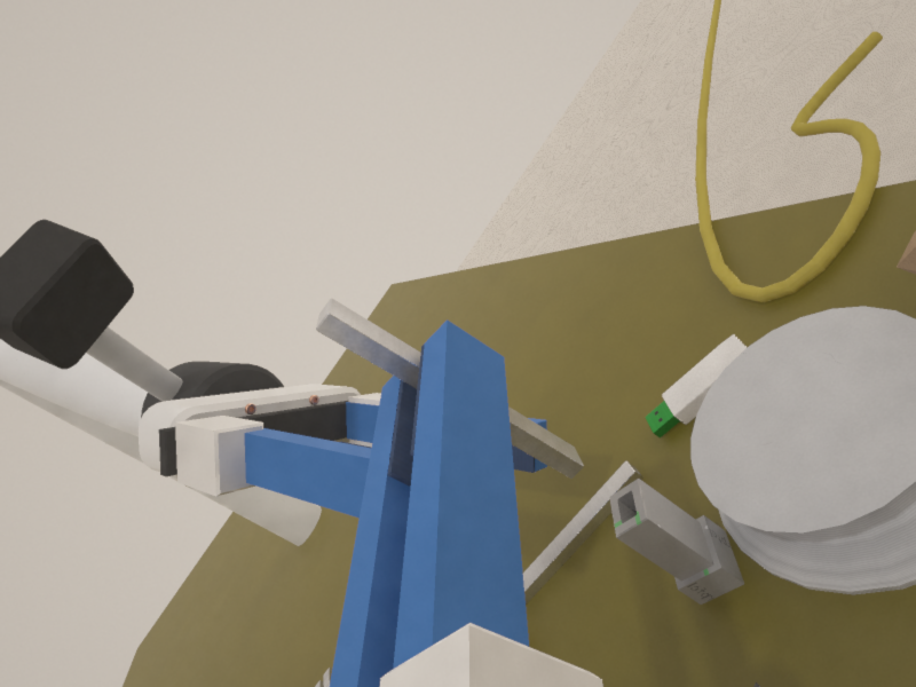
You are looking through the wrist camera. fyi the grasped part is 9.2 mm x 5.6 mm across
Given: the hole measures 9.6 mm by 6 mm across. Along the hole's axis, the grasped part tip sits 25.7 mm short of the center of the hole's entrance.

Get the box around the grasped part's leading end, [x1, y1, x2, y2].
[562, 446, 585, 480]
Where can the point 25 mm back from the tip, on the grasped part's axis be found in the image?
(509, 424)
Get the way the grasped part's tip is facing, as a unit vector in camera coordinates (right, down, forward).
[0.78, 0.50, 0.37]
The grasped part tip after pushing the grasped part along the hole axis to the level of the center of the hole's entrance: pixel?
(633, 505)
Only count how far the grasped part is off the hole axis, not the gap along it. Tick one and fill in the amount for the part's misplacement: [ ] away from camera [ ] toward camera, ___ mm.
Toward camera, 2.3 mm
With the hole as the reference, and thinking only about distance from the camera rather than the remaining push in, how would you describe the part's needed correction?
Further from the camera
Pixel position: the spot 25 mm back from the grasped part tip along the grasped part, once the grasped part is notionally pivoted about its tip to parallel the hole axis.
(509, 418)
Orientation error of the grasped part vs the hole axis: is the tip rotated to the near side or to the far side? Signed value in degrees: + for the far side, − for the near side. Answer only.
5
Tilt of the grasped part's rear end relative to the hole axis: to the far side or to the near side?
near side
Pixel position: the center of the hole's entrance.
(626, 506)
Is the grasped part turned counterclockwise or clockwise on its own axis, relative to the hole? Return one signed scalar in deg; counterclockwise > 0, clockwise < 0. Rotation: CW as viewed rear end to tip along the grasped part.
13
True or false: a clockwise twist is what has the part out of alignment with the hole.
False
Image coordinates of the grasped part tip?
(573, 463)
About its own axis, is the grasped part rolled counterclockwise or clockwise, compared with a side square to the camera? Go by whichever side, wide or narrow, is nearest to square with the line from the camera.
clockwise
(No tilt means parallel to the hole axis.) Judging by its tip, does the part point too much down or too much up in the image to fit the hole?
up
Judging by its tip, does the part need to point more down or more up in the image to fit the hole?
down
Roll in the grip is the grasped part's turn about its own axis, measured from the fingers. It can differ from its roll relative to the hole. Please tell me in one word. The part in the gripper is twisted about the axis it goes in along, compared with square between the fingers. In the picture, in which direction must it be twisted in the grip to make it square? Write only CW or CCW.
CW
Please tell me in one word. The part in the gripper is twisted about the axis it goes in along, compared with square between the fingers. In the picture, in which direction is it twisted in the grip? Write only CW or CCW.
CCW
